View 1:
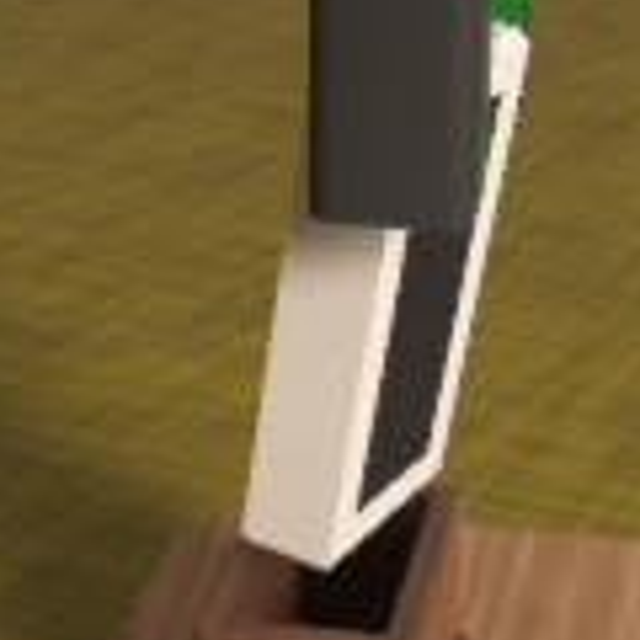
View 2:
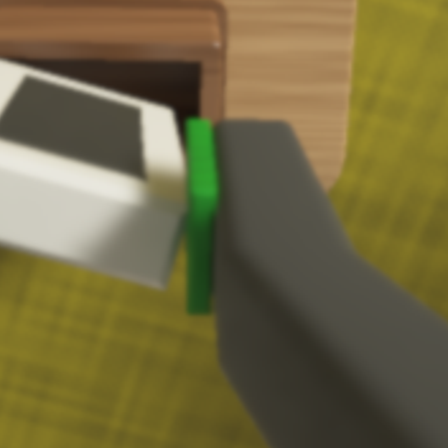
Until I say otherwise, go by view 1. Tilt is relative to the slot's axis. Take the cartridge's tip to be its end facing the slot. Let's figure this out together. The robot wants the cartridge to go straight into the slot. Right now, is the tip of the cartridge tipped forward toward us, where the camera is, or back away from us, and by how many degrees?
Back away from us, 4.4 degrees.
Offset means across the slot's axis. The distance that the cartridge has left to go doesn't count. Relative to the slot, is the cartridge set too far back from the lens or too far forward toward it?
Too far back from the lens, 3 mm.
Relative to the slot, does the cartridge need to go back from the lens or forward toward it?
Forward toward the lens, 3 mm.
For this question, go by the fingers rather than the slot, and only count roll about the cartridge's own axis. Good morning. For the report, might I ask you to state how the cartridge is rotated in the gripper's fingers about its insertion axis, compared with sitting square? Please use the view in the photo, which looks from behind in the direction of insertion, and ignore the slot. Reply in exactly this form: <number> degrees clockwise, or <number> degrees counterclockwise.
16.1 degrees clockwise
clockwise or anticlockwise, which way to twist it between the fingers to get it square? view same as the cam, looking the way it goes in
anticlockwise
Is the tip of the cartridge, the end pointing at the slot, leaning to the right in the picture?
No
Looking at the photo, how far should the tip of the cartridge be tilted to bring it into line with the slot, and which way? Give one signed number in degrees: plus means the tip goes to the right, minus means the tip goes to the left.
8.3°
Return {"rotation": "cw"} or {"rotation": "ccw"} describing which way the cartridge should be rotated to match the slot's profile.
{"rotation": "ccw"}
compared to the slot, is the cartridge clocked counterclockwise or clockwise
clockwise
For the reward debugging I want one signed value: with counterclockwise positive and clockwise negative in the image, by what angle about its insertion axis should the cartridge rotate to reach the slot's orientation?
16.3°
